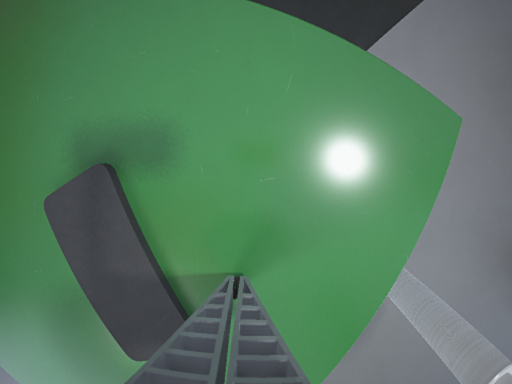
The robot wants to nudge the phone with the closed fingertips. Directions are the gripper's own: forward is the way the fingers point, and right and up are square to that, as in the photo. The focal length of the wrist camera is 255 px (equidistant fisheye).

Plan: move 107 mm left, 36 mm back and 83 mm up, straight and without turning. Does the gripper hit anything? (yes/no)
no
